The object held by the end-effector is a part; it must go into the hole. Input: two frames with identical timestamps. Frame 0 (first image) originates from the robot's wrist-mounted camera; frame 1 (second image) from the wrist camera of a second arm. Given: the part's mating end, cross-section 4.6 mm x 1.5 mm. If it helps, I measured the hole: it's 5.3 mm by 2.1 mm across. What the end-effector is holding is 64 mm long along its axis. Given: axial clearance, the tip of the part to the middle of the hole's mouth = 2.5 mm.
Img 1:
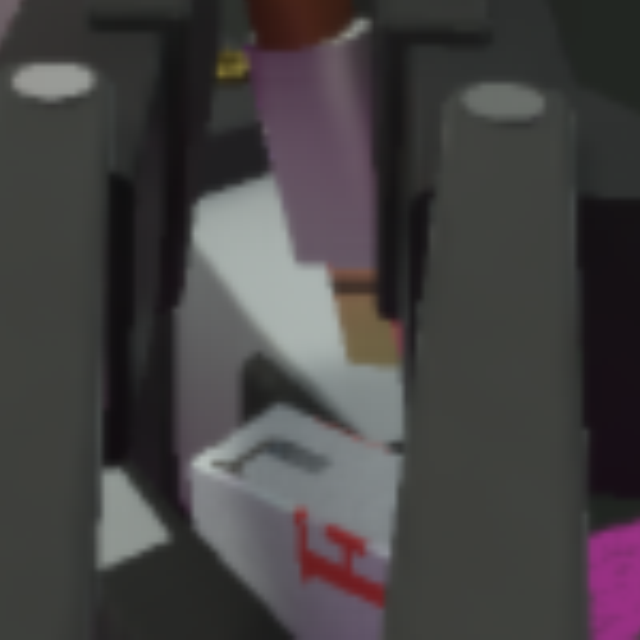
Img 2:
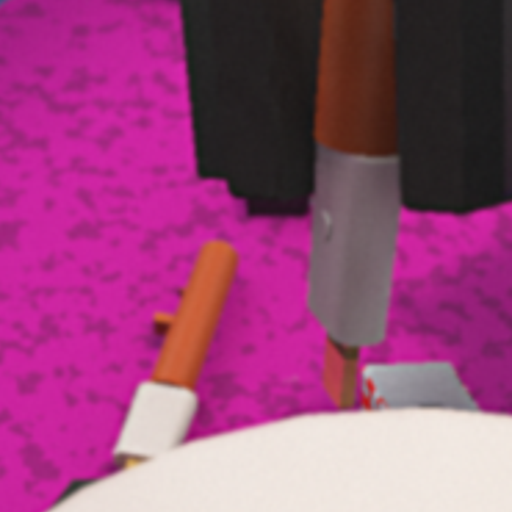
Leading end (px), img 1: (379, 361)
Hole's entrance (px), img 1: (298, 456)
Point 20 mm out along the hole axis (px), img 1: (273, 170)
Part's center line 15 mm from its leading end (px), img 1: (333, 156)
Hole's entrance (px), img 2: (435, 414)
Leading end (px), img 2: (337, 396)
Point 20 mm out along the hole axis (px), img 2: (445, 206)
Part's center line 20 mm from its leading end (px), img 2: (357, 190)
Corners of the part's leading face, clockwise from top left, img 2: (321, 385), (336, 383), (354, 408), (339, 410)
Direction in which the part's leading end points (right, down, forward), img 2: [-0.11, 0.81, 0.58]
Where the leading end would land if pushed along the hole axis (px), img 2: (337, 421)
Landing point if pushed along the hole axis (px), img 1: (382, 396)

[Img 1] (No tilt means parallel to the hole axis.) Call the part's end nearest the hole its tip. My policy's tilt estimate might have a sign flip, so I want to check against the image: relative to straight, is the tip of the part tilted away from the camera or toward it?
The tip is tilted toward the camera.

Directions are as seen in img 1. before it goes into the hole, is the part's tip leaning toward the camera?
yes

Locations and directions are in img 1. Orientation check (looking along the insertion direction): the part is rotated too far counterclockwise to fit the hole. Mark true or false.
True

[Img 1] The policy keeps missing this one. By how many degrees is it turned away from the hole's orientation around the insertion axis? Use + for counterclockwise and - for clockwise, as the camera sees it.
12°

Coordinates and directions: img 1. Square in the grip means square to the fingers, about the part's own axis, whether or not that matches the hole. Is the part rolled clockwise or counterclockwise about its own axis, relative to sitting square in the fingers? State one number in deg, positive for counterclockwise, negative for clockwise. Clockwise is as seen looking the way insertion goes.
-30

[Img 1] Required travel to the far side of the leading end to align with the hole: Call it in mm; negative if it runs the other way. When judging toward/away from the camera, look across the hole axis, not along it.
-6.9

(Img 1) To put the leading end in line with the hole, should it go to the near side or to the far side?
Near side

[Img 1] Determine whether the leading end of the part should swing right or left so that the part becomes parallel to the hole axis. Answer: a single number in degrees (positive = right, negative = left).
-8

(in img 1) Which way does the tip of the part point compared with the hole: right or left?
Right

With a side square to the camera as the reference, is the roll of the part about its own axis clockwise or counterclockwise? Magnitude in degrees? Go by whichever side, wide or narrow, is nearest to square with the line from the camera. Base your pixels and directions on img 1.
Unclear from this view: somewhere between 47° clockwise and 6° clockwise. A closer look or another angle would help.

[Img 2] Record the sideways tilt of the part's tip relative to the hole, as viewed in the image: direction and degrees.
Left, 5°

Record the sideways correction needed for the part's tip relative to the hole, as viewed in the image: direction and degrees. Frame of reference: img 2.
Right, 5°

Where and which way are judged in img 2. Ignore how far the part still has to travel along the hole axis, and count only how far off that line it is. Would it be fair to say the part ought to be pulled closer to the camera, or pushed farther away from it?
pushed
